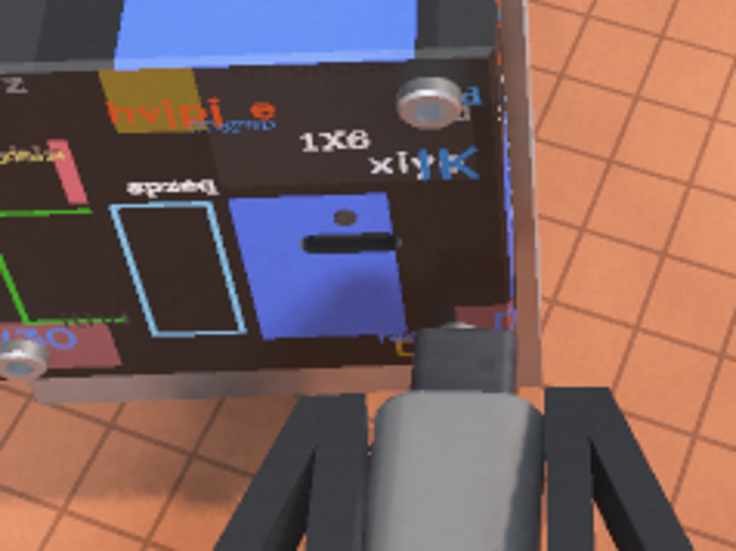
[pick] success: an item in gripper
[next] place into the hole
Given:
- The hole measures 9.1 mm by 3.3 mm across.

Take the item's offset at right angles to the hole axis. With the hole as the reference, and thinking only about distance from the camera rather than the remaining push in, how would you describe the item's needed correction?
Further from the camera
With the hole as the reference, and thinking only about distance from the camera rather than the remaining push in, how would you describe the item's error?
Closer to the camera than the target
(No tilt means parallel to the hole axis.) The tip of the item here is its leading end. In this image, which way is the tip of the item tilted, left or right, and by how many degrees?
Right, 4 degrees
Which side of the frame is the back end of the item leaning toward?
Left
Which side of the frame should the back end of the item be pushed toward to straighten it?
Right
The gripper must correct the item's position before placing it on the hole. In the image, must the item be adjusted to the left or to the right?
To the left
